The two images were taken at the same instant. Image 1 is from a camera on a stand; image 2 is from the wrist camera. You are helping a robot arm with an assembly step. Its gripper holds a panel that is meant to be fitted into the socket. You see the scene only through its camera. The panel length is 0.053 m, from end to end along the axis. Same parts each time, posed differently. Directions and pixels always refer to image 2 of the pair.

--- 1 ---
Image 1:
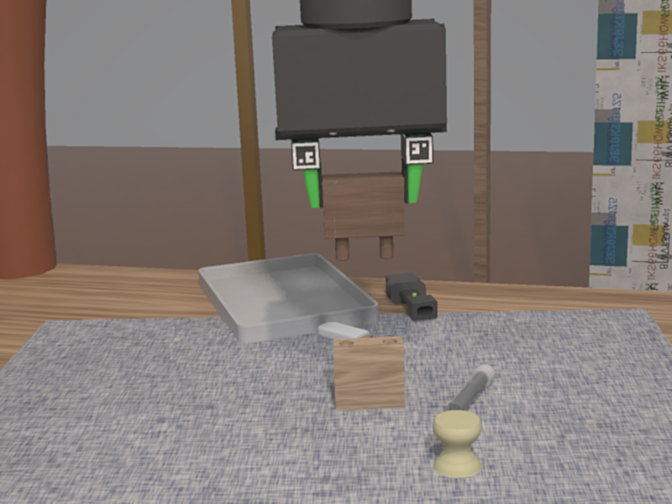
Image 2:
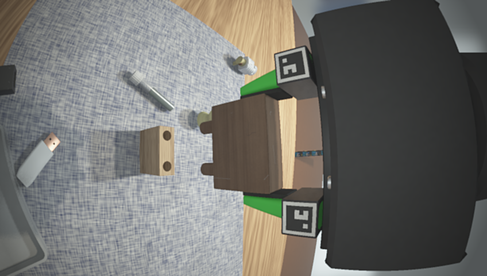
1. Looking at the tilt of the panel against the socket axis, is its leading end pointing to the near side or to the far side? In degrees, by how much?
0 deg

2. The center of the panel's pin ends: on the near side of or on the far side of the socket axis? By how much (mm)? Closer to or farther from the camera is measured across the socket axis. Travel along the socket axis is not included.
5.1 mm to the near side

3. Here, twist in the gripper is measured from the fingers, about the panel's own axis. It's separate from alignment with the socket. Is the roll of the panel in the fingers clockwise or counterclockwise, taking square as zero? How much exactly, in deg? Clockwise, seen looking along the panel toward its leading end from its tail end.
0 deg

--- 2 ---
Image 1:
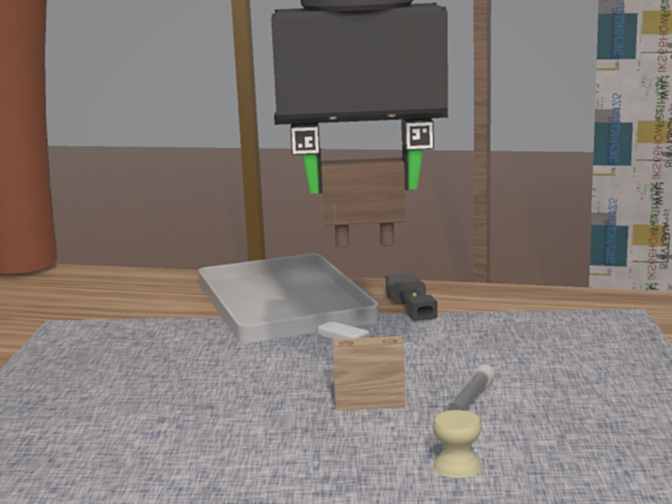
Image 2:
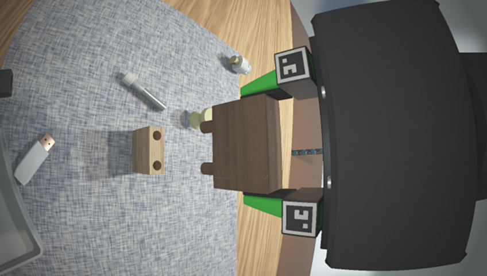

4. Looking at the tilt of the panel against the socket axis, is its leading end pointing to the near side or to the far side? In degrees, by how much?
0 deg

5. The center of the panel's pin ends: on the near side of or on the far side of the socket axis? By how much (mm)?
0.0 mm

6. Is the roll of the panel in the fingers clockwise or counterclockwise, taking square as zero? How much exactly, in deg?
0 deg

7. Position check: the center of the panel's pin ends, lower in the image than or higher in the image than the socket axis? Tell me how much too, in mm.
0.0 mm

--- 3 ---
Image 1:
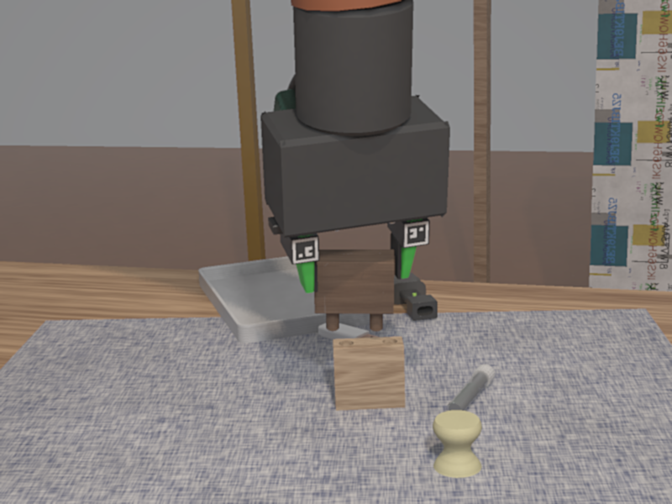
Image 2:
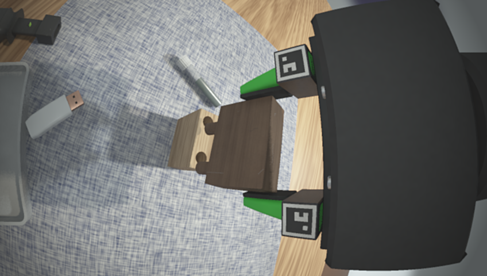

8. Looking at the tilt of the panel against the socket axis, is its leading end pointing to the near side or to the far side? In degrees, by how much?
11 deg to the near side

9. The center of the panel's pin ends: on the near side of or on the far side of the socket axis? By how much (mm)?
7.3 mm to the near side

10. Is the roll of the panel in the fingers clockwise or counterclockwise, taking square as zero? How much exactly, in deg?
18 deg clockwise

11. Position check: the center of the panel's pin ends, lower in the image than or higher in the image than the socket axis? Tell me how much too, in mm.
5.8 mm lower

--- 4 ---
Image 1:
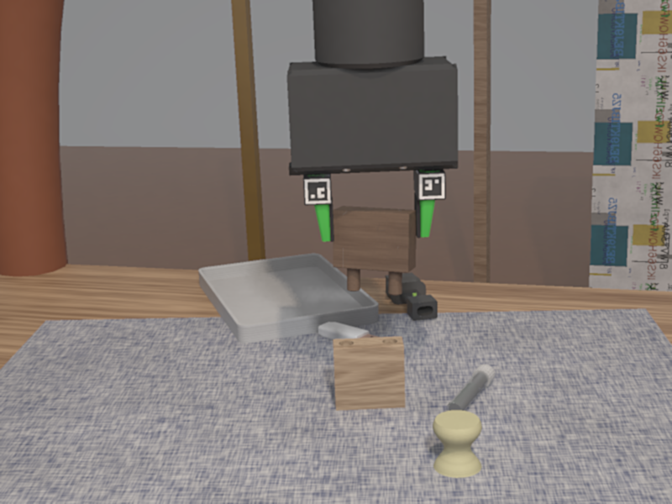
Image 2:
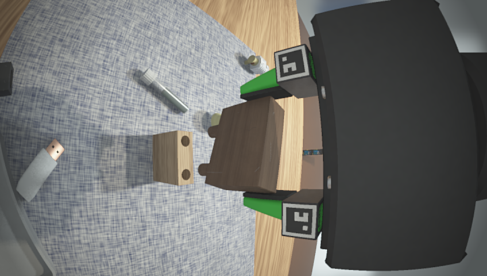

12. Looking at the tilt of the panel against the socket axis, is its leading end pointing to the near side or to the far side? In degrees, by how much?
5 deg to the far side

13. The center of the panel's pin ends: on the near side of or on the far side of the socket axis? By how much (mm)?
6.0 mm to the near side

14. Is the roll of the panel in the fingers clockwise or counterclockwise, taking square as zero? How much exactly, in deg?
21 deg clockwise

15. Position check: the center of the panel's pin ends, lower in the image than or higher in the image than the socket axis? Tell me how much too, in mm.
5.2 mm higher
